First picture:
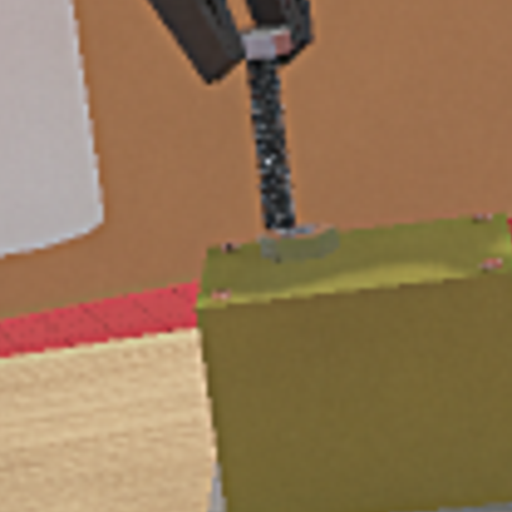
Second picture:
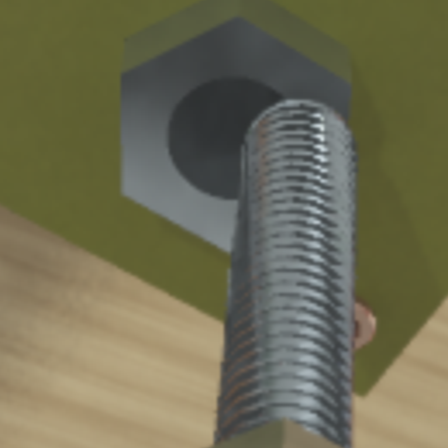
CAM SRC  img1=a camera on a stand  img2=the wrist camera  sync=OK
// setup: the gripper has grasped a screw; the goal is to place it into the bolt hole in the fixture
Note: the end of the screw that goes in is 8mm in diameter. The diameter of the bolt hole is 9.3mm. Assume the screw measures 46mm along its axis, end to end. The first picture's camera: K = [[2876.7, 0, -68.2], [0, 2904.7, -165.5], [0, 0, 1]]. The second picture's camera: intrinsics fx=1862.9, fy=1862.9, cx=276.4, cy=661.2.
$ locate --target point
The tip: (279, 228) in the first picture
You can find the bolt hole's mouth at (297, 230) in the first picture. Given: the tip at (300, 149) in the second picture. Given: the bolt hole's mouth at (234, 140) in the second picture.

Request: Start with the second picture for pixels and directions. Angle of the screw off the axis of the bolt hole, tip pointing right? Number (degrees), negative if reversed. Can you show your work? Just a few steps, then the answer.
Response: Tip at (300, 149)
30 mm back along its center line: (284, 412)
If it were straight, that would be at (304, 413)
The difference has a component of 19.7 px left
At about 17.57 px/mm, that's 19.7 / 17.57 = 1.1 mm
Its rear end leans asin(1.1 / 30) = 2° that way, so its tip points right
Answer: 2

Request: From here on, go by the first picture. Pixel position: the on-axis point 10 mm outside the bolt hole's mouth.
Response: (291, 186)

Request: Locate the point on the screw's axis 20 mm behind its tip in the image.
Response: (270, 141)

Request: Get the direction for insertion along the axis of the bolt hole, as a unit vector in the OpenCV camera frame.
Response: [0.15, 0.99, 0.07]

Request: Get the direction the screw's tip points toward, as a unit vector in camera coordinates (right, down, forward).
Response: [0.12, 0.99, 0.06]

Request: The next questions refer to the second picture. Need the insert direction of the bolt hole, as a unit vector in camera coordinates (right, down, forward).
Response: [0.00, -0.70, 0.72]

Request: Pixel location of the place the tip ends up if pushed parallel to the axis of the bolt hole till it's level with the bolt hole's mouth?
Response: (299, 139)

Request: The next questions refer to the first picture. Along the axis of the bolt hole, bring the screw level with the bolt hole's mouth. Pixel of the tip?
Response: (280, 234)

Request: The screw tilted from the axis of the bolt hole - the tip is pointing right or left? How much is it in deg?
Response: 2° left

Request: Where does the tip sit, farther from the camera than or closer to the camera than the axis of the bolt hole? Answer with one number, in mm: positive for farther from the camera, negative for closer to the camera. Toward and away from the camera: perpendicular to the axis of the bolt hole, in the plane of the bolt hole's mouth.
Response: -2.2

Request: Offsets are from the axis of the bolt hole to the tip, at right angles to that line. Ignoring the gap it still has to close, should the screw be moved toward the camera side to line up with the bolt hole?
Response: No
